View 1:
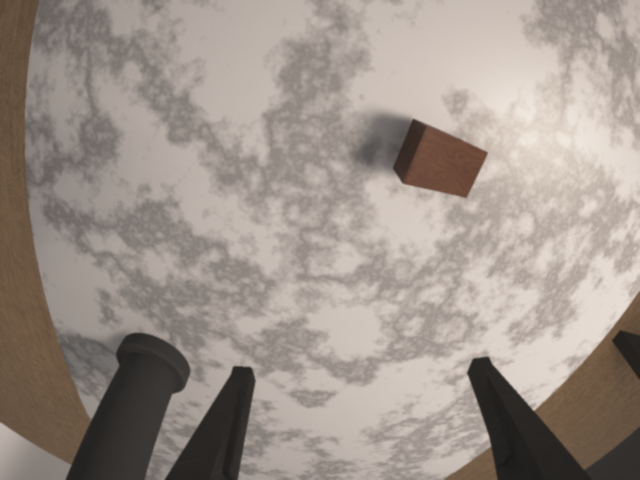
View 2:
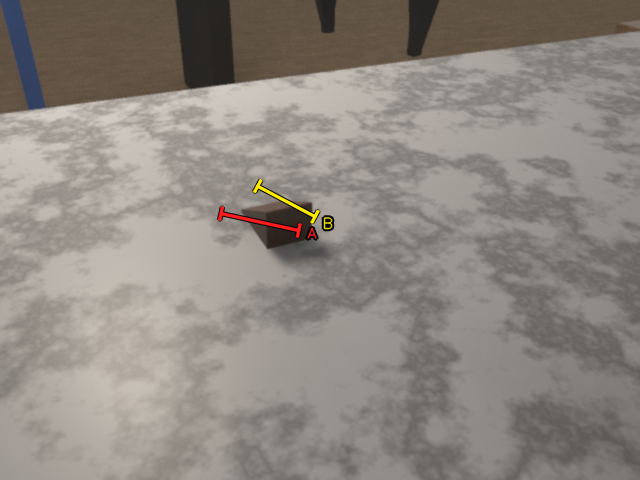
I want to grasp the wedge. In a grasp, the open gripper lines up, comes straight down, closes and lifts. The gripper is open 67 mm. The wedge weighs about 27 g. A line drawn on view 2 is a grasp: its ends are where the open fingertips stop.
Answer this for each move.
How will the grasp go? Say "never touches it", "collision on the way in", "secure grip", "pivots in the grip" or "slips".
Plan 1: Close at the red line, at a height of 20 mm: slips
